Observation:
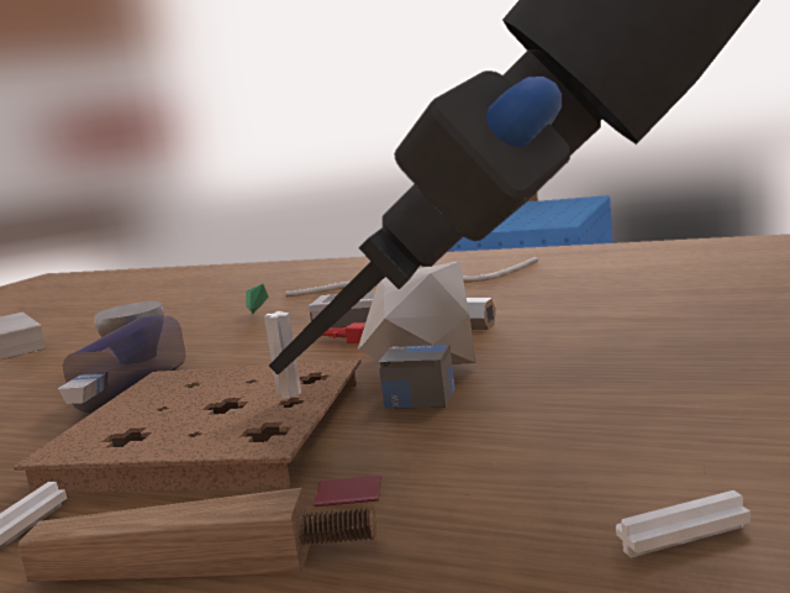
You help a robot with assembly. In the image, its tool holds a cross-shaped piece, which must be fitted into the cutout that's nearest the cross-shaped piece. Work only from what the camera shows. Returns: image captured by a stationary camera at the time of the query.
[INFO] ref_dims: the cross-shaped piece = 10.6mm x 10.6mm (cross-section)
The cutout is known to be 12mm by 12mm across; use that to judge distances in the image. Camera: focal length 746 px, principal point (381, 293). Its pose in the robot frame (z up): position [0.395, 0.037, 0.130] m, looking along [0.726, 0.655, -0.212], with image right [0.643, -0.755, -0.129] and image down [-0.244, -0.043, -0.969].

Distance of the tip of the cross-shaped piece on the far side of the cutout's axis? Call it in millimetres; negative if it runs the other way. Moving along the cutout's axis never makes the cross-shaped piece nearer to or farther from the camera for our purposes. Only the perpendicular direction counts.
0.0
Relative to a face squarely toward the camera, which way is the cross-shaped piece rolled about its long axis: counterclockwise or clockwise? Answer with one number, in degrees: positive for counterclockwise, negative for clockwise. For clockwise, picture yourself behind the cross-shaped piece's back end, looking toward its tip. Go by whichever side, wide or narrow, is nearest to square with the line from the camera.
-22
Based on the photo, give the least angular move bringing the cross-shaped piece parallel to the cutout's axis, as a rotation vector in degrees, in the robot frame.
[0, 0, 0]
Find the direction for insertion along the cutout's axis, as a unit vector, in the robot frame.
[0.00, 0.00, -1.00]
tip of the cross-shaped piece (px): (289, 395)
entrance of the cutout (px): (290, 402)
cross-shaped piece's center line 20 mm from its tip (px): (282, 353)
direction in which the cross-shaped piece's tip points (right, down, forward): [0.13, 0.97, 0.21]
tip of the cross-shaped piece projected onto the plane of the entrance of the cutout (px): (290, 402)
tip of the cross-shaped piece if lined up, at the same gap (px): (289, 395)
